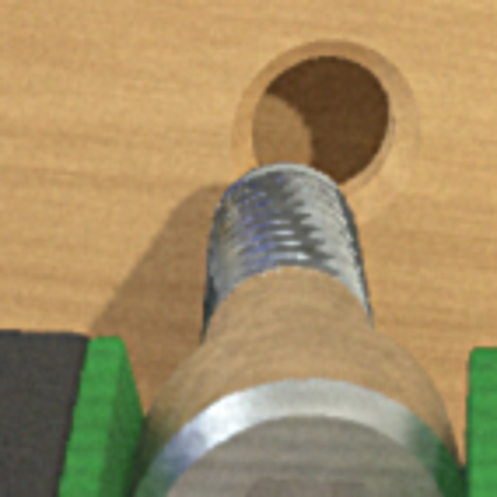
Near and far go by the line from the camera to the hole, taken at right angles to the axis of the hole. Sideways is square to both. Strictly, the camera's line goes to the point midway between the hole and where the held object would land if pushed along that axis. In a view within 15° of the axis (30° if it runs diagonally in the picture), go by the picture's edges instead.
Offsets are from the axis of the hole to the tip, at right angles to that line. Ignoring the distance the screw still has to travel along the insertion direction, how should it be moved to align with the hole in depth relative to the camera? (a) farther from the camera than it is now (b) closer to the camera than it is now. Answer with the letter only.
b
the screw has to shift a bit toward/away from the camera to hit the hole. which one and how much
toward, 1.2 mm
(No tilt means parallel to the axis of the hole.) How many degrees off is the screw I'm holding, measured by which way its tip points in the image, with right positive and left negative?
6°
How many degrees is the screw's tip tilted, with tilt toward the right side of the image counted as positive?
6°
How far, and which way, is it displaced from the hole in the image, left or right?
6.3 mm left
